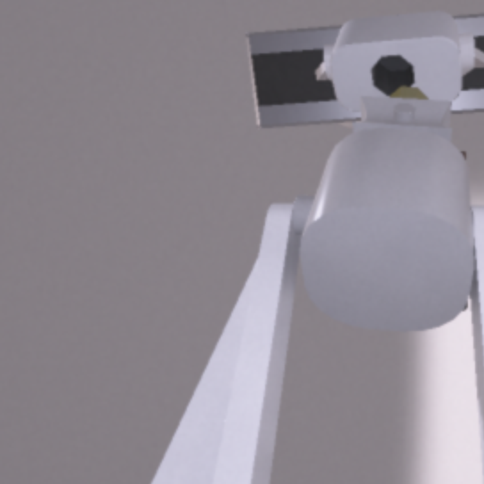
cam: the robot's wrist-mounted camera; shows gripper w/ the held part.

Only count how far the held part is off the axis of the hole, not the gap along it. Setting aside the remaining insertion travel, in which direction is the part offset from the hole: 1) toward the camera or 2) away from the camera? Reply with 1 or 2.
2
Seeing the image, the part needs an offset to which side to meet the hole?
The left
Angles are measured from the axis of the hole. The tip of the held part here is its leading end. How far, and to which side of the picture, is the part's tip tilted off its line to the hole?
2° to the right
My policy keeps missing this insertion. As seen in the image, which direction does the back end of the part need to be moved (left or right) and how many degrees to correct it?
Right, 2 degrees
